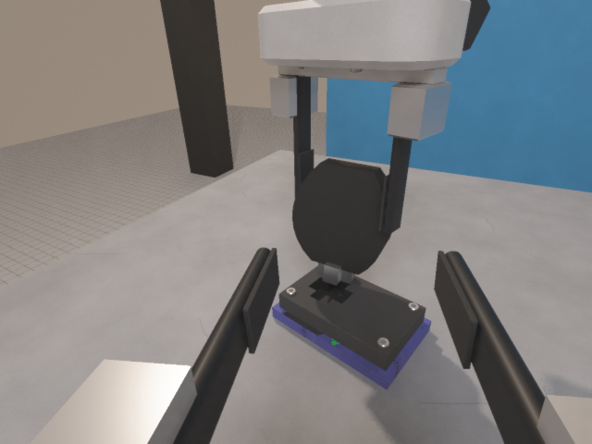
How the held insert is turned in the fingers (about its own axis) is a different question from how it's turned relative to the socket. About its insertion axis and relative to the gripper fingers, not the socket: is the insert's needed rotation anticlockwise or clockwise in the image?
clockwise
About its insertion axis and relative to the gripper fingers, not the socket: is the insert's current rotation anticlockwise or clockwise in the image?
anticlockwise
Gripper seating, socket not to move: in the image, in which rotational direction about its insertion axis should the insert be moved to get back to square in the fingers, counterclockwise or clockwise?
Clockwise
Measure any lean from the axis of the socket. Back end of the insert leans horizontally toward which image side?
Right
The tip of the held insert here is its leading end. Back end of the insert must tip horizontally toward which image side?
Left
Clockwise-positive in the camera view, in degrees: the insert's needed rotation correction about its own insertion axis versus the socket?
14°
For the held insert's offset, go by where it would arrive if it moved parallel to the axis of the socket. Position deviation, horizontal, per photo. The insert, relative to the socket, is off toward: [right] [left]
Right
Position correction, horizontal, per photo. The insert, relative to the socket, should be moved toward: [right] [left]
Left
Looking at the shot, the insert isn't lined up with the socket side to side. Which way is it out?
Right
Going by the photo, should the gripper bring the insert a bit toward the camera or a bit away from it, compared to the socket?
A bit toward the camera, 9.9 mm.
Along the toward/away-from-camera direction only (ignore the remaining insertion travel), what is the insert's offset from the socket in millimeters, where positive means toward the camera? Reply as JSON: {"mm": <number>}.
{"mm": -9.9}
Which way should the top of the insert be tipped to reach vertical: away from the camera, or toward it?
toward
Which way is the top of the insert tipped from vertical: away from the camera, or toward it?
away
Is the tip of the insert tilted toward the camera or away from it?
toward
